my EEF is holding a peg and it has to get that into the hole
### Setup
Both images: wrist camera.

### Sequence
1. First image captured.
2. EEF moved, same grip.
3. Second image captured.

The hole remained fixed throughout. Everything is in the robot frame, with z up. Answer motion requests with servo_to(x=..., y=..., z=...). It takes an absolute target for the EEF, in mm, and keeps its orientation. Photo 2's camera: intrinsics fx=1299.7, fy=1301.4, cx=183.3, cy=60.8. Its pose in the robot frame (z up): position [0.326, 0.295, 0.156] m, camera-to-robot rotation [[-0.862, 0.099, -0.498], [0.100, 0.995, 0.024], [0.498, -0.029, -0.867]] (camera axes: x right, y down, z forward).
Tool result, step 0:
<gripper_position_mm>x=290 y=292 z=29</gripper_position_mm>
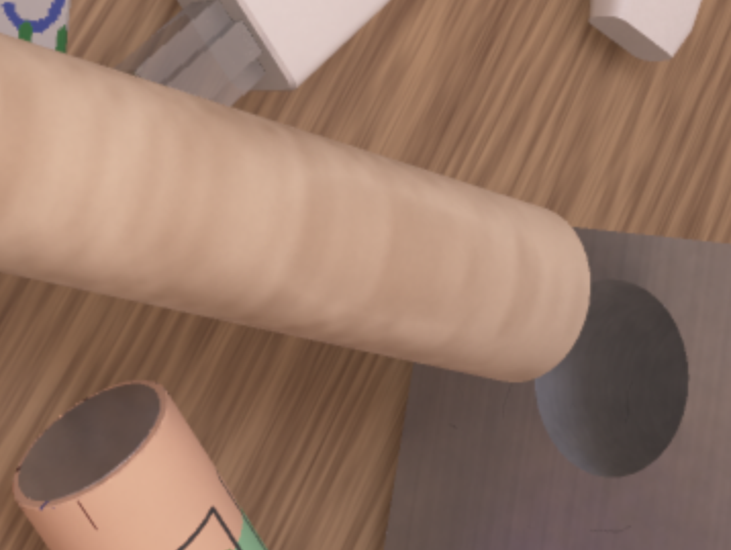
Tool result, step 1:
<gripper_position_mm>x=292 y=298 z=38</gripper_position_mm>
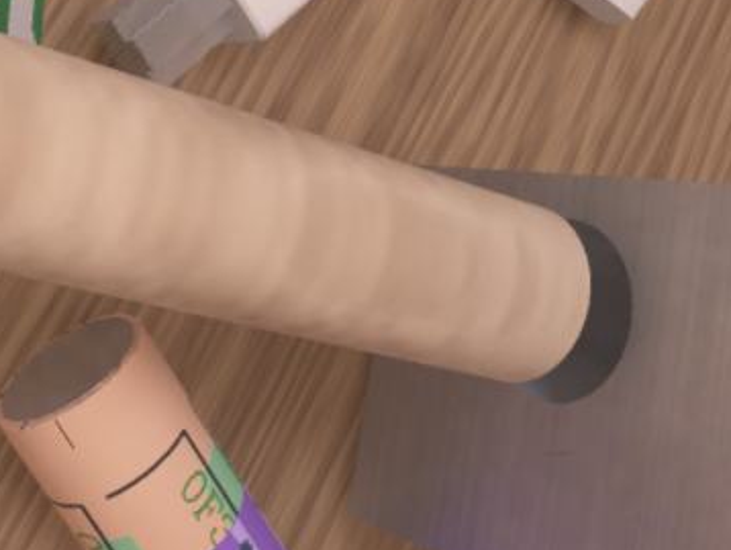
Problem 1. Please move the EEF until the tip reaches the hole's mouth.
servo_to(x=286, y=301, z=38)
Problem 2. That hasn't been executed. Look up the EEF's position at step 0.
x=290 y=292 z=29
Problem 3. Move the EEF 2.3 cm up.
servo_to(x=292, y=298, z=61)
